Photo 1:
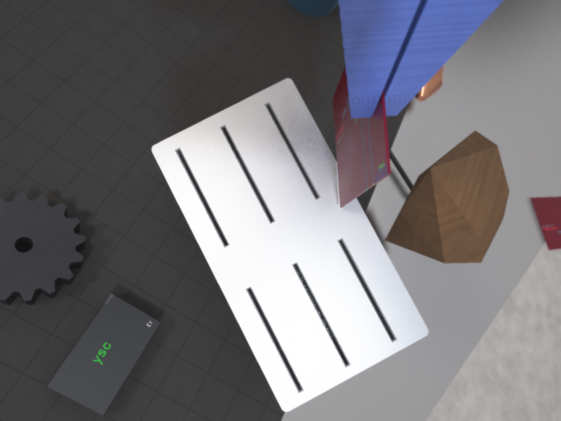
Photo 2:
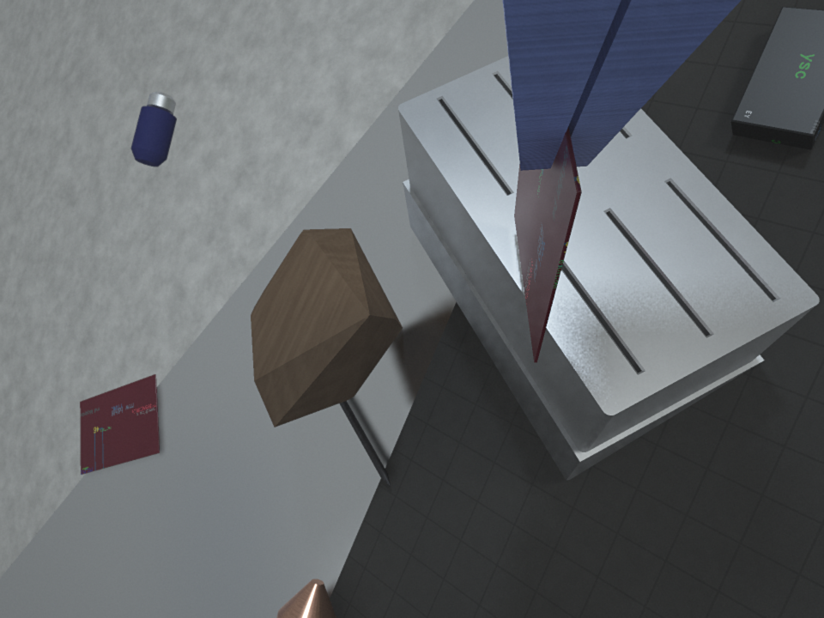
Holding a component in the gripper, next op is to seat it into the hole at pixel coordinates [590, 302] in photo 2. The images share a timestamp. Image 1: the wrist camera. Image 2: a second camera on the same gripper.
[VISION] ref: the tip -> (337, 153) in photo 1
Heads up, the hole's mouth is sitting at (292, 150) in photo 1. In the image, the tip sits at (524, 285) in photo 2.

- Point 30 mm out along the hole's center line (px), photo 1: (295, 133)
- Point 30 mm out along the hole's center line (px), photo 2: (608, 256)
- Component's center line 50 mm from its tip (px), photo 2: (539, 191)
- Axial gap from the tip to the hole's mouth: 7.7 mm
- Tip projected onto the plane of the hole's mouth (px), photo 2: (523, 295)
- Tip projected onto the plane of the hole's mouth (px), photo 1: (335, 156)

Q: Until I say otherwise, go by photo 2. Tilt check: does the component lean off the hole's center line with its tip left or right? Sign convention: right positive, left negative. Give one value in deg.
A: 0

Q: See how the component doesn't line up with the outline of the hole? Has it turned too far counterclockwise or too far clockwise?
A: clockwise

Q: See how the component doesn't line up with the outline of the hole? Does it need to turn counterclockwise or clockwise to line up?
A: counterclockwise

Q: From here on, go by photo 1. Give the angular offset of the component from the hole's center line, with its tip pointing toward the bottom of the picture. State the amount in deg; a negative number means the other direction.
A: 0

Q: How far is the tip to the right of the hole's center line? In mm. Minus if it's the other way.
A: 21.7

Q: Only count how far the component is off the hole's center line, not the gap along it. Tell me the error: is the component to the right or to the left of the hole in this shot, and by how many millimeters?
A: To the right, 21.7 millimeters
